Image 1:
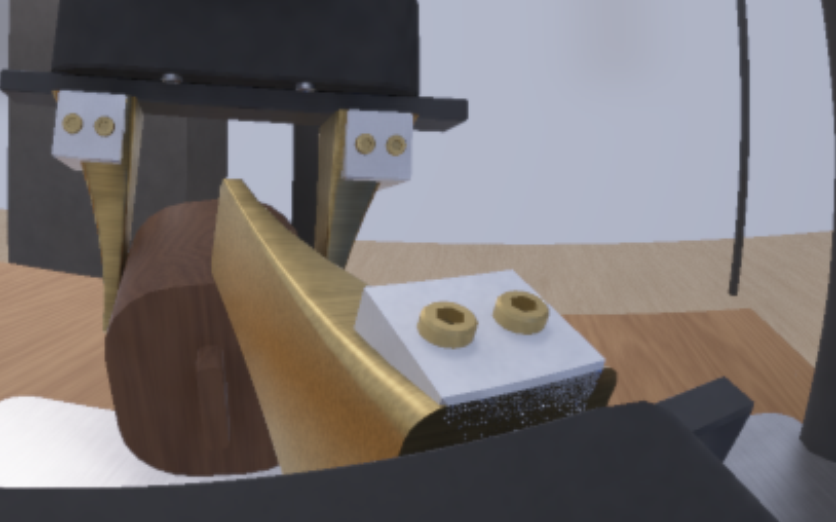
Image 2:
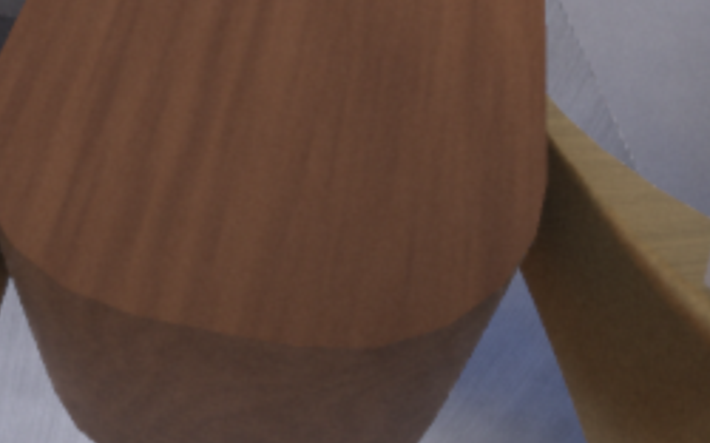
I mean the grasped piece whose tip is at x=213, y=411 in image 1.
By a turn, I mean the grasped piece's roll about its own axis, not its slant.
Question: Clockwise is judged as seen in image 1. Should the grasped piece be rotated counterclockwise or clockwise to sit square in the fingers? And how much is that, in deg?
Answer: Clockwise, 11°
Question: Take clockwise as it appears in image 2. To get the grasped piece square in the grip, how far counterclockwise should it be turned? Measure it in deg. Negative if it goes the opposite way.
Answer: 11
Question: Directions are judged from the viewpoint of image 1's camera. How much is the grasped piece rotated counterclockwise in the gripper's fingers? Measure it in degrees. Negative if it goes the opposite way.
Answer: 11
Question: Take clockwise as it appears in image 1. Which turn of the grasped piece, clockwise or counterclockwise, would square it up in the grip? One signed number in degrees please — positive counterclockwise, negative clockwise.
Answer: -11
